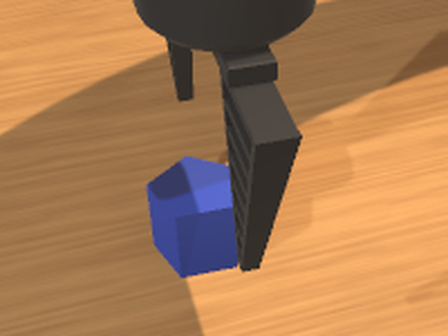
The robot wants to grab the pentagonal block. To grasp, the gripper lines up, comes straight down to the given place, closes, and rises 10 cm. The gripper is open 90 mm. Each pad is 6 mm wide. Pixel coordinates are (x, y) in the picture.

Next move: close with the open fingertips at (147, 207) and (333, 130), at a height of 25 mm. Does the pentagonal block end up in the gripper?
Yes
